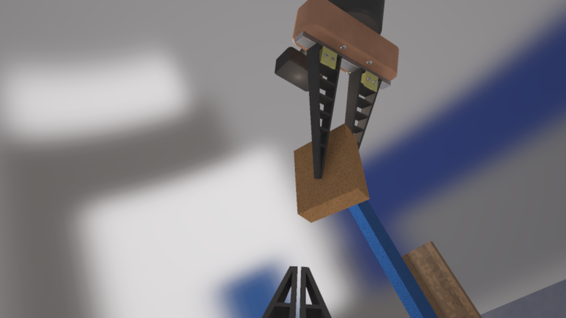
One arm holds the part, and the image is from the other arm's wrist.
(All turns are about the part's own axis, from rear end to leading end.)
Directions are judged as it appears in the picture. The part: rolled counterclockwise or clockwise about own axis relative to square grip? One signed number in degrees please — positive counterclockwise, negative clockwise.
-18
